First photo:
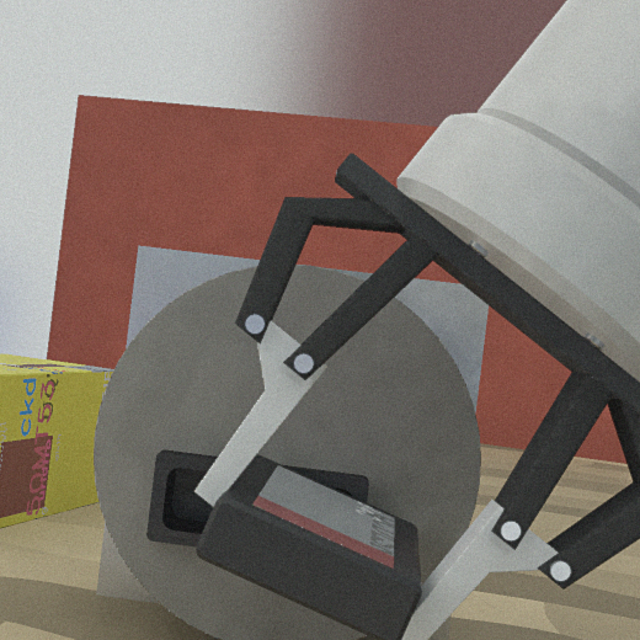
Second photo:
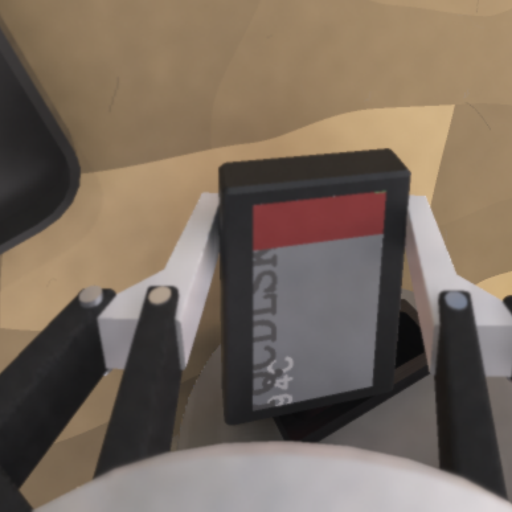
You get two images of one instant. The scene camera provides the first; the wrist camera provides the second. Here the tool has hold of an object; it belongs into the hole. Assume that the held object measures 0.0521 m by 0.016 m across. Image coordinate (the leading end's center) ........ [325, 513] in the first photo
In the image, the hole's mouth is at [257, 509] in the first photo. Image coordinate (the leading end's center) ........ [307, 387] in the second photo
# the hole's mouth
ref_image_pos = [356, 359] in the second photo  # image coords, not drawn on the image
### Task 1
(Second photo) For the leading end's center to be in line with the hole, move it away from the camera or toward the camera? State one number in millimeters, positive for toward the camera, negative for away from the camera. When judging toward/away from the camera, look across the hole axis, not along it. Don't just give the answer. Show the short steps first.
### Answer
Leading end at [307, 387], hole at [356, 359]
Gap along the axis ≈ 1.6 mm
Pushed straight in, it lands at [307, 391]
Its miss has a component of 35.2 px toward the camera
Scale that way ≈ 2.84 px/mm
Offset = 35.2 / 2.84 = 12.4 mm
Answer: -12.4
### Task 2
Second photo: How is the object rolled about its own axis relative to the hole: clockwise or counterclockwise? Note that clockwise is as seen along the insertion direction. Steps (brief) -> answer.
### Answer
Across its leading end, its midline runs from [227, 403] to [382, 372]
Matched to the hole, that would run from [232, 425] to [371, 354]
So it's rolled about 17° clockwise
Answer: clockwise
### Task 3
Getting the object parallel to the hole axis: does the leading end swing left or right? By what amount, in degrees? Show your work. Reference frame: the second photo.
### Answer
Leading end at [307, 387]
50 mm back along its center line: [312, 247]
If it were straight, that would be at [309, 252]
The difference has a component of 2.5 px right
At about 3.49 px/mm, that's 2.5 / 3.49 = 0.7 mm
Its tail end leans asin(0.7 / 50) = 1° that way, so its leading end points left
Answer: right, 1°
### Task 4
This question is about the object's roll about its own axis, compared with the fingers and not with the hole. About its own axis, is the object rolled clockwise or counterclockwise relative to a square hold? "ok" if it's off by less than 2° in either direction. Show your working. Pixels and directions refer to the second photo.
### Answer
Across its leading end, its midline runs from [227, 403] to [382, 372]
Square in the fingers, that would run from [228, 383] to [387, 391]
So it's rolled about 15° counterclockwise
Answer: counterclockwise
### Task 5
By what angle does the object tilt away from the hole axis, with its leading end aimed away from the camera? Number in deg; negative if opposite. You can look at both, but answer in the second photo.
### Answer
-2
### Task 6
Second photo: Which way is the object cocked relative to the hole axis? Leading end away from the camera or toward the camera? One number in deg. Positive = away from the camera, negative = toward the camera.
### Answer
-2
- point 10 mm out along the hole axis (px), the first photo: [254, 515]
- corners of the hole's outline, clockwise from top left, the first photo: [168, 466], [354, 490], [346, 553], [160, 528]
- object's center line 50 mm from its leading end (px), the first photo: [314, 549]
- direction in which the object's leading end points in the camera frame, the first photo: [0.11, -0.02, 0.99]
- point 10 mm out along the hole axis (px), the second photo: [358, 335]
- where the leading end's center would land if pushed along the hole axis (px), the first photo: [325, 513]
